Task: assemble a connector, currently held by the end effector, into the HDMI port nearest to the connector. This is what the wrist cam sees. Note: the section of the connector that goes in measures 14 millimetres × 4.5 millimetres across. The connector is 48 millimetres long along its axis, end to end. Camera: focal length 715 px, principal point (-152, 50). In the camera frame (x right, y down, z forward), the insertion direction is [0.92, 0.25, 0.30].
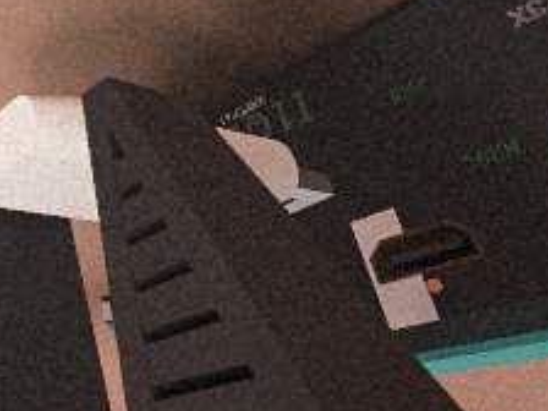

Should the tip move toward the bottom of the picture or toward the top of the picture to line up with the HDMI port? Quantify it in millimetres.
2.6 mm down
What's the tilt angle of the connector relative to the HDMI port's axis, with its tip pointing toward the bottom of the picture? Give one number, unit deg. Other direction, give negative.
-3
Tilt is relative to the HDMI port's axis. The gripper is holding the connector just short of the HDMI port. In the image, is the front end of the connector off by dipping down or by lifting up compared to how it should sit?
up
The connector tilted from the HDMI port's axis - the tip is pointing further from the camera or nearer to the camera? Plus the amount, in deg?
2 degrees further
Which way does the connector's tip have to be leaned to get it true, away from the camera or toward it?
Toward
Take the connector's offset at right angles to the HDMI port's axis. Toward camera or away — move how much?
1.9 mm away from the camera.
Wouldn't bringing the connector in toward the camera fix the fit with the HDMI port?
No
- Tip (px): (284, 199)
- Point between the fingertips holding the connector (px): (70, 143)
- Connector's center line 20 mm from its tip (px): (173, 179)
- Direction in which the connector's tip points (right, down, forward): [0.92, 0.20, 0.33]
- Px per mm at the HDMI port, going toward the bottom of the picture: 6.5
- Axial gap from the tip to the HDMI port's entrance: 31.7 mm
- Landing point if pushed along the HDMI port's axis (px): (437, 237)
